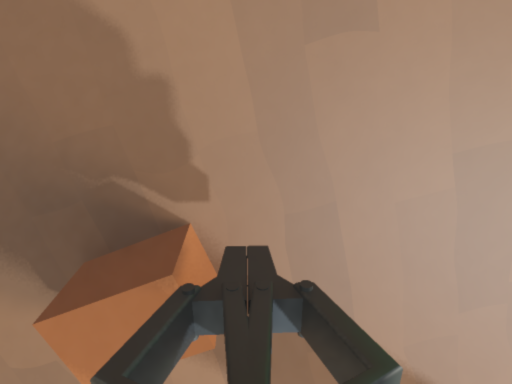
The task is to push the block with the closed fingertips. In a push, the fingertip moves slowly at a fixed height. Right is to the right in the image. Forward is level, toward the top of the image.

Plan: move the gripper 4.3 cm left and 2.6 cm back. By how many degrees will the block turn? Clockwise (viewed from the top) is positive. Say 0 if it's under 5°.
0

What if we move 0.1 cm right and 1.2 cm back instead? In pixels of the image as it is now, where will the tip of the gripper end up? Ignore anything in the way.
(248, 282)
